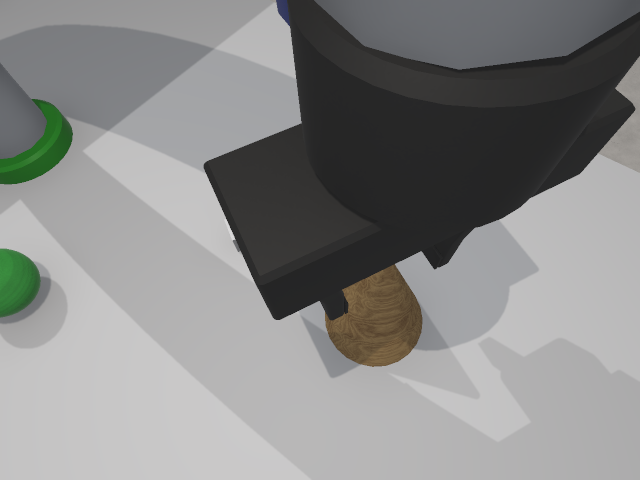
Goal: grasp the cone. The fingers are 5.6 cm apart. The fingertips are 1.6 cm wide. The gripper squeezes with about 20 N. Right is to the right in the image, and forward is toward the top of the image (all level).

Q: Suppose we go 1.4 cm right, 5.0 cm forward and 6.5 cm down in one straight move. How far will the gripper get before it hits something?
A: About 2.5 cm
